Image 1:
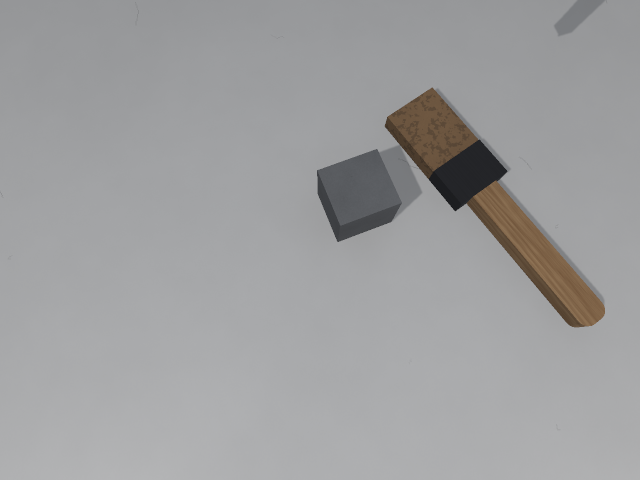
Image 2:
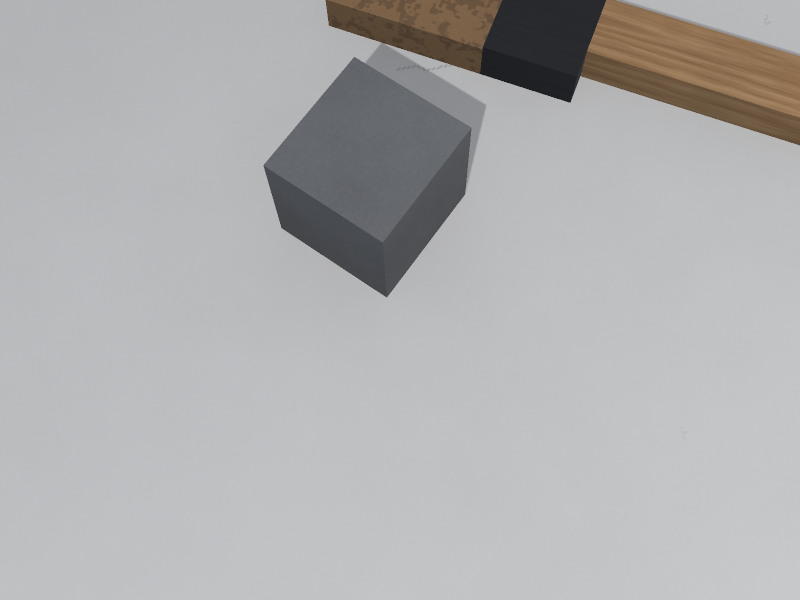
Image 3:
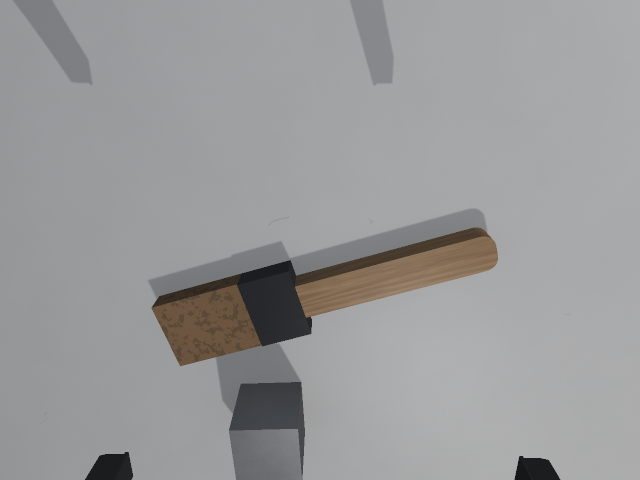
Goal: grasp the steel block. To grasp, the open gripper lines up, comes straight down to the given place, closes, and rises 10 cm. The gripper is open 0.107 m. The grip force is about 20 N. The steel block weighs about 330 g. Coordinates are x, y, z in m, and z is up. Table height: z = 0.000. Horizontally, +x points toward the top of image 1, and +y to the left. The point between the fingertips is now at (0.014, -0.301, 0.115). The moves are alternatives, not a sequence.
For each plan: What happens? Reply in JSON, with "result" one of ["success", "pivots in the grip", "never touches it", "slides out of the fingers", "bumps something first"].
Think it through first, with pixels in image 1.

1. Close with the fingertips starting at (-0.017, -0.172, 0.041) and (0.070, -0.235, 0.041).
Open fingertips: (276, 241) and (394, 91)
Their height above the table: 0.041 m
Way in: clear.
Between the pads: nothing. They close 0.006 m short of it.
Answer: {"result": "never touches it"}

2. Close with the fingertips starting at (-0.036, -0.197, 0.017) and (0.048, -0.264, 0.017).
Open fingertips: (325, 286) and (436, 146)
Their height above the table: 0.017 m
Way in: clear.
The fingers overlap it by 0.018 m from their tips.
They meet a corner or a slope.
That's too steep for friction to hold.
Answer: {"result": "slides out of the fingers"}
